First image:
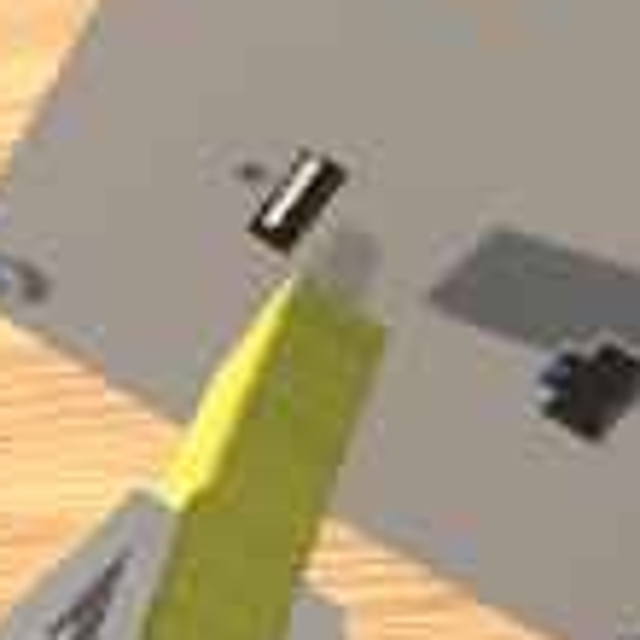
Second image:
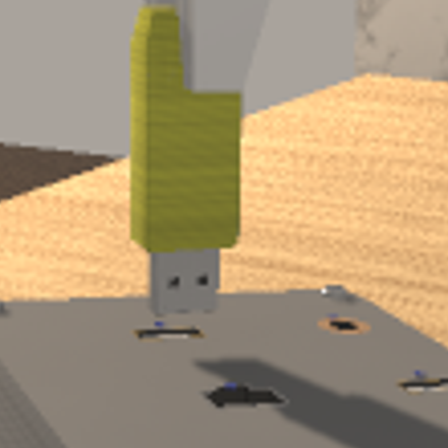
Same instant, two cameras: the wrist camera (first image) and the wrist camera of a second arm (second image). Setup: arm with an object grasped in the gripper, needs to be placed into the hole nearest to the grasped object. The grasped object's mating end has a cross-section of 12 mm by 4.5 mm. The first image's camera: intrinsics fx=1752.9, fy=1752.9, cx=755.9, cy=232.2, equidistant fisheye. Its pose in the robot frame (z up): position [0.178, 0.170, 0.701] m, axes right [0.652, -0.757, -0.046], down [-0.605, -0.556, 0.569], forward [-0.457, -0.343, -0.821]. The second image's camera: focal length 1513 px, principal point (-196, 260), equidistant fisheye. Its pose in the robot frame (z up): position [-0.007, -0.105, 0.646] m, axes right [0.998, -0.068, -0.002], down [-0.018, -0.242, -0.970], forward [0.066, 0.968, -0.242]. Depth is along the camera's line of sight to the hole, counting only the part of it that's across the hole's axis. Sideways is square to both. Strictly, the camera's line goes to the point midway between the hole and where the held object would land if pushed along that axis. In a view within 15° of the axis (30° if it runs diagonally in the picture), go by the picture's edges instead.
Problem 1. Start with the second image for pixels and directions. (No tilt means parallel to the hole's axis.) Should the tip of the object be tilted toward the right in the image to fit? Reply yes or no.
no

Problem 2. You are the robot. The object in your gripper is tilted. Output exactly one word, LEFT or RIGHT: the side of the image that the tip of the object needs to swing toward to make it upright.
LEFT

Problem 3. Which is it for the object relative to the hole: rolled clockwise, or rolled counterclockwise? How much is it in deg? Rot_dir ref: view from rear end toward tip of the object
0°

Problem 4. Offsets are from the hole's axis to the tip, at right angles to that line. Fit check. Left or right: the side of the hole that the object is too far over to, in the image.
Right

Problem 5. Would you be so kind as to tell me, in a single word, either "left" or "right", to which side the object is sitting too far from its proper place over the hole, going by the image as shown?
right

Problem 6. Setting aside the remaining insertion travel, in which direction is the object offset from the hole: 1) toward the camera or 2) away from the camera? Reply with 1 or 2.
1

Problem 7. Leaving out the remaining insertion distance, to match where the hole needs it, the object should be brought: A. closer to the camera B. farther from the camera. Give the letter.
B
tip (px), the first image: (334, 273)
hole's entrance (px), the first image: (296, 202)
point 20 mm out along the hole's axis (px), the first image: (238, 331)
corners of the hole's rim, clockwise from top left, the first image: (306, 144), (351, 173), (288, 257), (244, 229)
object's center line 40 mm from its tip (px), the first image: (204, 591)
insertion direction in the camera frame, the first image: [0.05, -0.57, 0.82]
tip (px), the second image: (183, 309)
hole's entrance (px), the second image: (169, 333)
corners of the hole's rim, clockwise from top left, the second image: (132, 331), (196, 328), (205, 336), (141, 339)
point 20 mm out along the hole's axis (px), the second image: (175, 226)
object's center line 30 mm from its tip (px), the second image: (186, 142)
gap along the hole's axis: 6.3 mm
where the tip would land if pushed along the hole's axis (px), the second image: (180, 343)
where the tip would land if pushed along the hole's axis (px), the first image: (349, 234)

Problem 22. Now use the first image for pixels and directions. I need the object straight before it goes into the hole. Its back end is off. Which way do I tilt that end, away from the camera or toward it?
Toward the camera.

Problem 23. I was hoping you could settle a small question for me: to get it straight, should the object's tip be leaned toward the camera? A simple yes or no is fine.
No
